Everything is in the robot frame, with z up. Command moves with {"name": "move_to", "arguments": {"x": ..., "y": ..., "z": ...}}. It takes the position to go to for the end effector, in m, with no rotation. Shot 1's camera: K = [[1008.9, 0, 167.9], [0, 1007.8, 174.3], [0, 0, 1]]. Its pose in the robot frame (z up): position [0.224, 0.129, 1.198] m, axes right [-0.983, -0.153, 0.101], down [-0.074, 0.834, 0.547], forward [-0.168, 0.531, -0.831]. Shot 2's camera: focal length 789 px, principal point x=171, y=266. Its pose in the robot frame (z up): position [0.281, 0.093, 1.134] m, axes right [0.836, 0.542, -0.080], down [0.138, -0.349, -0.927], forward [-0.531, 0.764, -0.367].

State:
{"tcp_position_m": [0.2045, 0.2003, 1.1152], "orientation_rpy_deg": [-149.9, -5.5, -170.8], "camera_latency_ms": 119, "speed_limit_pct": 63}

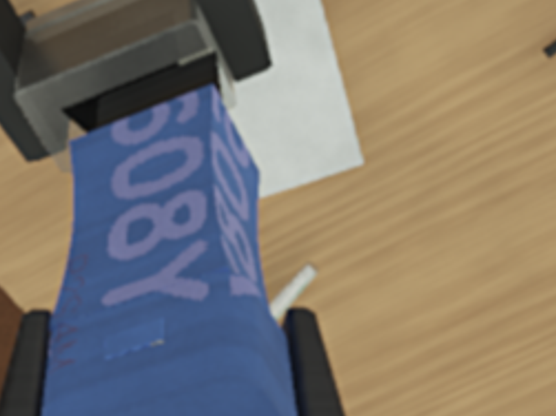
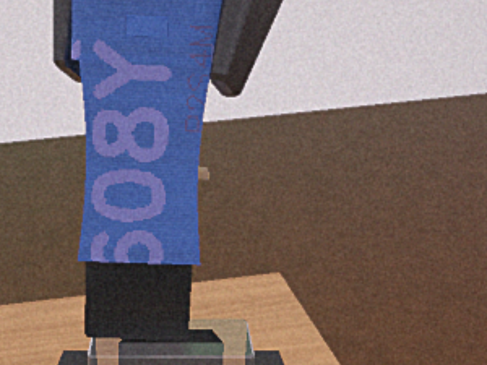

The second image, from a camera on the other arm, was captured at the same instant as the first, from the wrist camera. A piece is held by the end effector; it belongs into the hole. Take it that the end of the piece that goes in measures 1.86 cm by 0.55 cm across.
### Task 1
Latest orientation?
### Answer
[-149.9, -5.5, -170.8]
